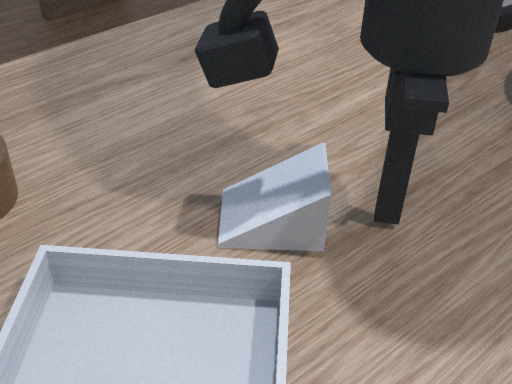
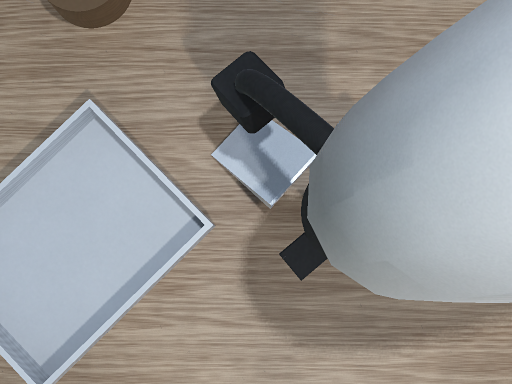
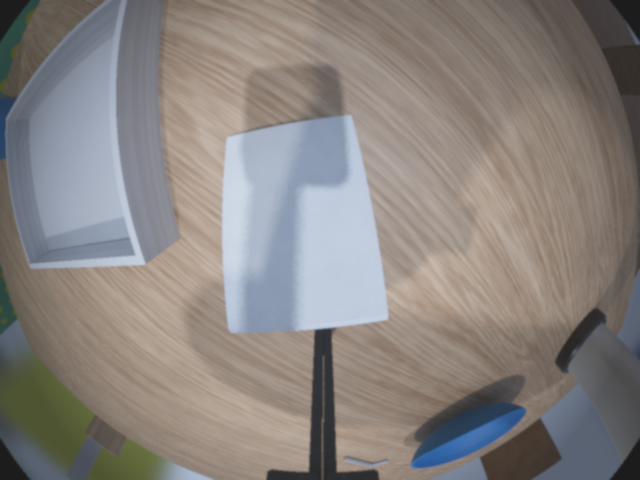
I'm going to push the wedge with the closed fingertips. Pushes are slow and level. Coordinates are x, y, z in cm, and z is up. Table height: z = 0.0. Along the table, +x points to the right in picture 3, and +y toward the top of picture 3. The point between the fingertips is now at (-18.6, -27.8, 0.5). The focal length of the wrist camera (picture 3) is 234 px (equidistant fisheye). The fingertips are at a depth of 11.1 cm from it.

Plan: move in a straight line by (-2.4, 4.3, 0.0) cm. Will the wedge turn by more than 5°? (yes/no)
yes

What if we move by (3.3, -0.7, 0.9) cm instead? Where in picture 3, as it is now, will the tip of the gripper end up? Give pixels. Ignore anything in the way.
(388, 354)
